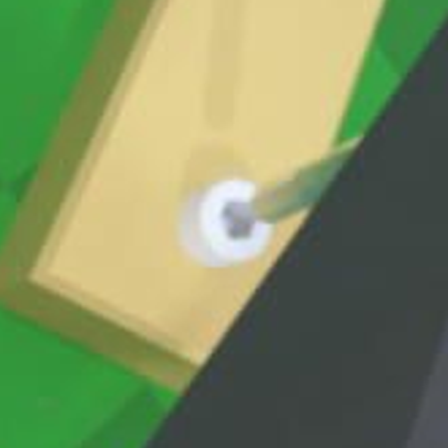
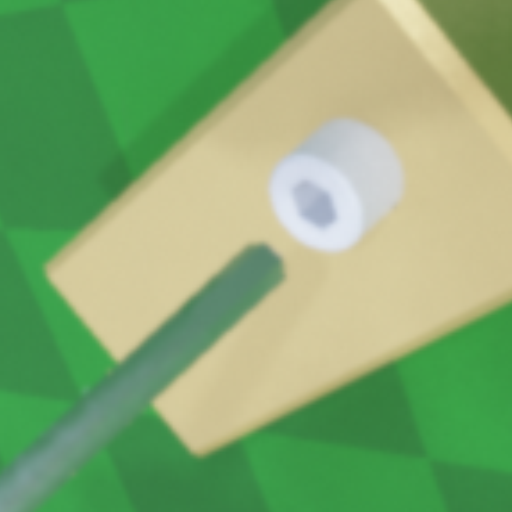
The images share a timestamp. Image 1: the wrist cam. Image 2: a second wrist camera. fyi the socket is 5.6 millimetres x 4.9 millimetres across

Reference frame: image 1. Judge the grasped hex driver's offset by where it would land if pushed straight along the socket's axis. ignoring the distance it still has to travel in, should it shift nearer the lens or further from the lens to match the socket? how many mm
further from the lens, 1.0 mm
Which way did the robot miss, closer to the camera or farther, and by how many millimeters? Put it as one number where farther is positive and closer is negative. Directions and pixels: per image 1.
-1.0 mm
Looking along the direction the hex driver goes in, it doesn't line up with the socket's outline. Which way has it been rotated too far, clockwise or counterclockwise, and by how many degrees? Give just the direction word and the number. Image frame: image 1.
clockwise 17.0
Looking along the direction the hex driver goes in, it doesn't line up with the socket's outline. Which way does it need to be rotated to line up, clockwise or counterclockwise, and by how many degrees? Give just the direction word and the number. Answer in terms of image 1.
counterclockwise 17.0
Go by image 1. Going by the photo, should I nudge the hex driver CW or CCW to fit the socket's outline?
Nudge it 17.0° CCW.
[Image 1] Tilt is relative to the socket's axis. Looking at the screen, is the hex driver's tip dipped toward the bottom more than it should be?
Yes
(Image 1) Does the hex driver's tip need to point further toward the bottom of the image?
No
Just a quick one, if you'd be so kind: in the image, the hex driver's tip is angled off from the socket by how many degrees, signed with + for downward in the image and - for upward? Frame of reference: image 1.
+5.6°
